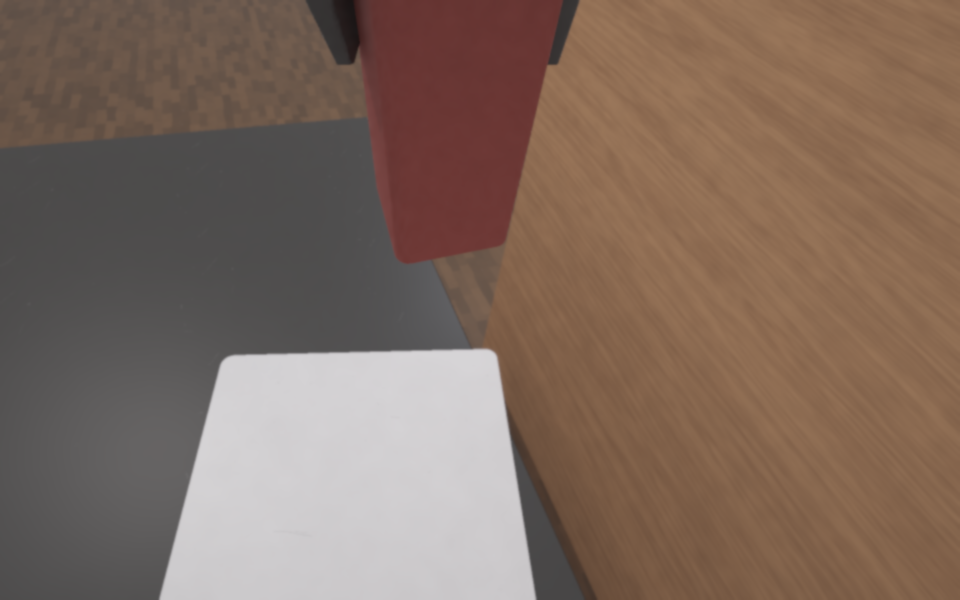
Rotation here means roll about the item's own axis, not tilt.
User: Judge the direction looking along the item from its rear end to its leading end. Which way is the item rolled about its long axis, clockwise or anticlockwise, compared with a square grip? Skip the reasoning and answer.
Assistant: anticlockwise
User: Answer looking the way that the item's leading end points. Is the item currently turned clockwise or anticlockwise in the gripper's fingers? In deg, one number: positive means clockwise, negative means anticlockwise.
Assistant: -17.0
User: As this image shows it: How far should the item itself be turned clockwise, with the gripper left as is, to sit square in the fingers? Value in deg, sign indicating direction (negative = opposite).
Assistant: 17.0
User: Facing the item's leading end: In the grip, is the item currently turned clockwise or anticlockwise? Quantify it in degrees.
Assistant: 17.0 deg clockwise
